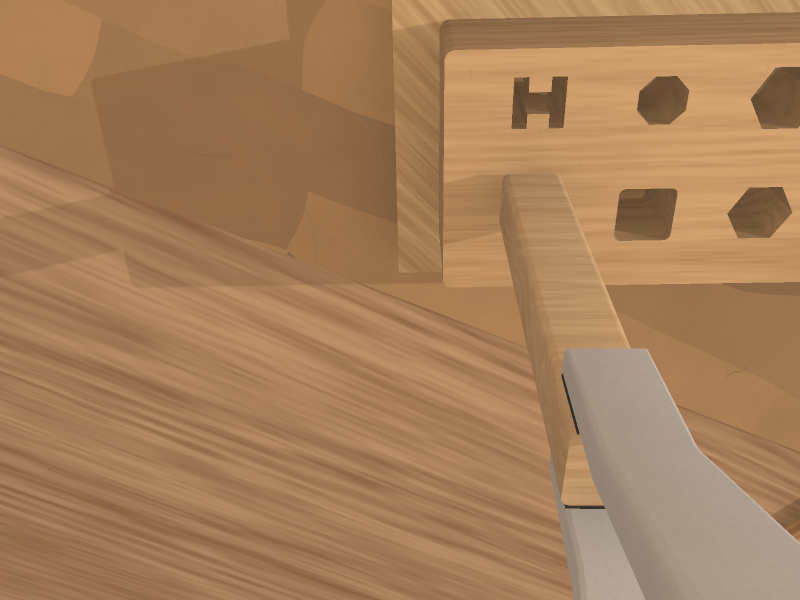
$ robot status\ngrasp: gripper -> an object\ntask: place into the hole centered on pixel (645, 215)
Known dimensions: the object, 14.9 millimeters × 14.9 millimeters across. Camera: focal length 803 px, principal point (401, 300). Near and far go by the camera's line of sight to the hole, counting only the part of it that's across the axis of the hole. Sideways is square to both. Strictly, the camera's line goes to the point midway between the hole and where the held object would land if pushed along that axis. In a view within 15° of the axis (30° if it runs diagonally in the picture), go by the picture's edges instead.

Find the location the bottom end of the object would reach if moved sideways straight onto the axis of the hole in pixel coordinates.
(648, 220)

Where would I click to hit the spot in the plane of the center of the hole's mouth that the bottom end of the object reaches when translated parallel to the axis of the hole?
(528, 196)

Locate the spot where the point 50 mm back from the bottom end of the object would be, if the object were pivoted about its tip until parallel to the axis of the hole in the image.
(561, 304)

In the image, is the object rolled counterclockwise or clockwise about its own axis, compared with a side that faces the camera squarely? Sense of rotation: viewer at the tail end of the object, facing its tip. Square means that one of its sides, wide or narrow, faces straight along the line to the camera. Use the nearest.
Clockwise

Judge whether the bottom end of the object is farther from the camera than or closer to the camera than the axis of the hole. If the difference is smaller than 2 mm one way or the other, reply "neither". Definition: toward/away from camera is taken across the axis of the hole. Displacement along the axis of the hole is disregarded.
Closer

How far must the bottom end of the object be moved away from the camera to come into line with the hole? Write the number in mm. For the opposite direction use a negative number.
+19.6

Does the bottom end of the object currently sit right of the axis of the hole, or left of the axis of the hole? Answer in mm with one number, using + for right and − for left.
-25.2

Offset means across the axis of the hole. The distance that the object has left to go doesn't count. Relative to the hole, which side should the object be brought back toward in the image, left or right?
Right

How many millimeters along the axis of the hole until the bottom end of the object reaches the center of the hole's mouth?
3.0 mm

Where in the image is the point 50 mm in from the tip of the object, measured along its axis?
(561, 304)

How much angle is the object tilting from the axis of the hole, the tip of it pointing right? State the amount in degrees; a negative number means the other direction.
0

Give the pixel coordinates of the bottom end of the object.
(529, 200)

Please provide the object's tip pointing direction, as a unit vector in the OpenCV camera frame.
[0.00, -0.53, 0.85]

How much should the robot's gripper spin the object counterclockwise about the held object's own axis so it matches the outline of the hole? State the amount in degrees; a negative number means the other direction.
+1
